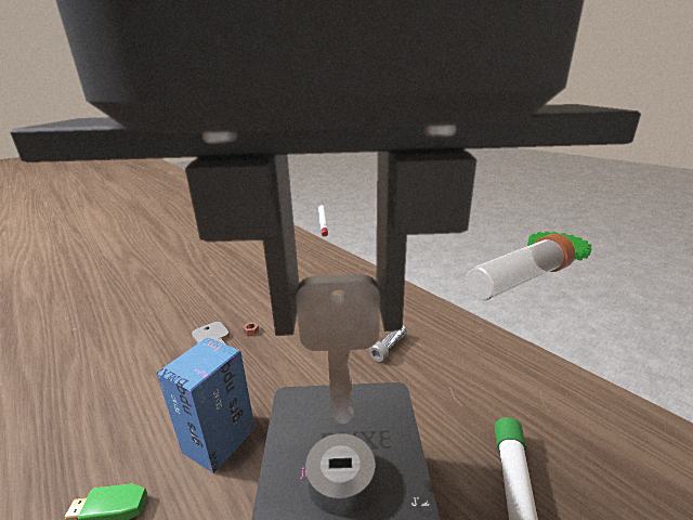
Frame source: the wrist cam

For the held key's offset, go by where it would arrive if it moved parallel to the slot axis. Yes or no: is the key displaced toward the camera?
No
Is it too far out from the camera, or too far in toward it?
Too far out from the camera, 4 mm.
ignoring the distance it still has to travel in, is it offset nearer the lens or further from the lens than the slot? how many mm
further from the lens, 4 mm
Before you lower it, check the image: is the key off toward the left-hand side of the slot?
No
